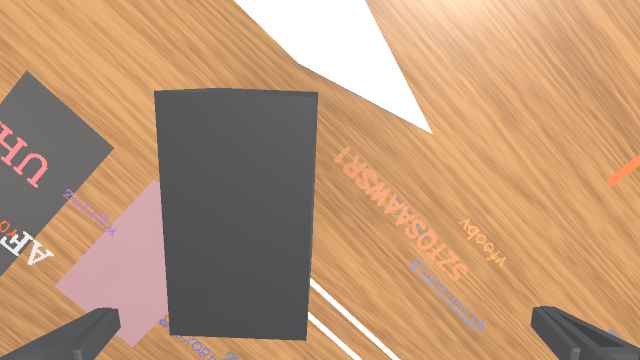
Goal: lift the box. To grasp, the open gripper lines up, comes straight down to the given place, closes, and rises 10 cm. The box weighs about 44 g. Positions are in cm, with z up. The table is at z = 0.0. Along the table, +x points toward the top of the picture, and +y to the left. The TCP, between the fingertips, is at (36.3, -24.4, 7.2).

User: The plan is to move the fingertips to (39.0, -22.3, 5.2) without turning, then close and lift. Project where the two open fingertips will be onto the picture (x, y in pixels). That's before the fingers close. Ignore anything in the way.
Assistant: (73, 195) and (436, 193)

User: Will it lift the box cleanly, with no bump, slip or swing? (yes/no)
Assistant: yes
